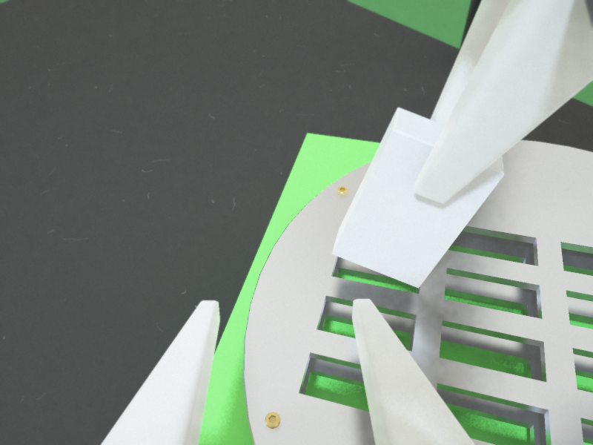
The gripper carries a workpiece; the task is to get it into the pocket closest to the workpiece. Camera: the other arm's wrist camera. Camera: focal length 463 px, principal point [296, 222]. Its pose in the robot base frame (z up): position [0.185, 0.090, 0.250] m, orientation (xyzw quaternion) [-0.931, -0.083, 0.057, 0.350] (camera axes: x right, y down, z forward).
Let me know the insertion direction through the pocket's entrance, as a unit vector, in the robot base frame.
[0.00, 0.00, -1.00]
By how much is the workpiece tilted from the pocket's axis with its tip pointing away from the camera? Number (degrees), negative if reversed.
-7
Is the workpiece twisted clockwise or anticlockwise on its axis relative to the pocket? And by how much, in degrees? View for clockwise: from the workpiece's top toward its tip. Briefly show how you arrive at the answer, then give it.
Across its tip, its midline runs from [336, 242] to [417, 274]
Matched to the pocket, that would run from [336, 242] to [417, 274]
So it's rolled about 0°
So: 0°
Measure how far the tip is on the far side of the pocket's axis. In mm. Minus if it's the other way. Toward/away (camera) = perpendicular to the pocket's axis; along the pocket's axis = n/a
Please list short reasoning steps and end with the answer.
Tip at [377, 258], pocket at [377, 269]
Gap along the axis ≈ 12.5 mm
Pushed straight in, it lands at [374, 277]
Its miss has a component of 8.5 px nearer to the camera
Scale that way ≈ 2.1 px/mm
Offset = 8.5 / 2.1 = 4.0 mm
So: -4.0
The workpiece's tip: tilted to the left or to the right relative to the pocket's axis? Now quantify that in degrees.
17° left
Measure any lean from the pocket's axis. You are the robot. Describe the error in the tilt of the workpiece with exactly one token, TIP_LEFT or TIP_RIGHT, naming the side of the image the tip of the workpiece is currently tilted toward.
TIP_LEFT
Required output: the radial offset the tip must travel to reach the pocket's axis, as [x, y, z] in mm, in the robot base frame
[0.9, 4.0, 0.0]
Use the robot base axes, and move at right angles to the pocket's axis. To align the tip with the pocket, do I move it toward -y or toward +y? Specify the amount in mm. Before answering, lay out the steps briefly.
Move to the right ≈ 0.8 mm, along [1.00, -0.03, 0.00]
Move further from the camera ≈ 4.1 mm, along [0.03, 1.00, 0.00]
y: 0.8 × -0.03 + 4.1 × 1.0 = 4.1 mm
So: 4.1 mm +y
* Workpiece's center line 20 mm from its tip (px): [399, 221]
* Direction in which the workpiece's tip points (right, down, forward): [-0.26, 0.68, 0.68]
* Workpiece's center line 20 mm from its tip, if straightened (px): [381, 222]
